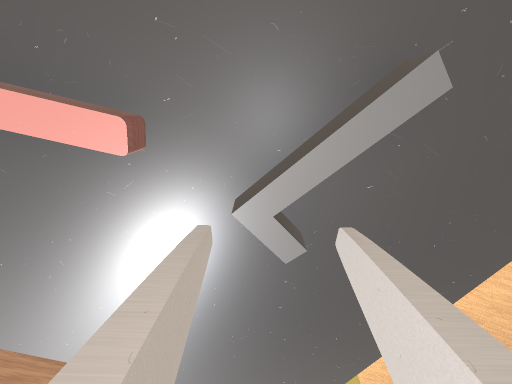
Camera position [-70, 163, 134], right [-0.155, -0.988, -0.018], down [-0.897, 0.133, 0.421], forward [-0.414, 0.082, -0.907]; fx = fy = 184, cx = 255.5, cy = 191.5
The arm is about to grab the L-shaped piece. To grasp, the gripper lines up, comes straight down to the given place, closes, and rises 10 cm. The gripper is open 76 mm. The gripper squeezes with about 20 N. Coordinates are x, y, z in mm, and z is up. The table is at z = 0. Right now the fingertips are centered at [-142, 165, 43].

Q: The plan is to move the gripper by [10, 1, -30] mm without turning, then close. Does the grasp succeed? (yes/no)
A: yes

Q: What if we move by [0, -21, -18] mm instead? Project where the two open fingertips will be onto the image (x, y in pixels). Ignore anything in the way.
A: [248, 213] and [359, 215]

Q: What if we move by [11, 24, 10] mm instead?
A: [160, 233] and [299, 235]

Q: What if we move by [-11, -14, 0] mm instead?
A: [237, 245] and [359, 247]

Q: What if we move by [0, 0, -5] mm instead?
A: [213, 228] and [333, 230]

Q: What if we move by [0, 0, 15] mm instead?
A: [205, 251] and [348, 254]

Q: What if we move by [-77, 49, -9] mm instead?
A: [181, 306] and [270, 308]

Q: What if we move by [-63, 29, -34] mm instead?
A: [207, 268] and [289, 270]
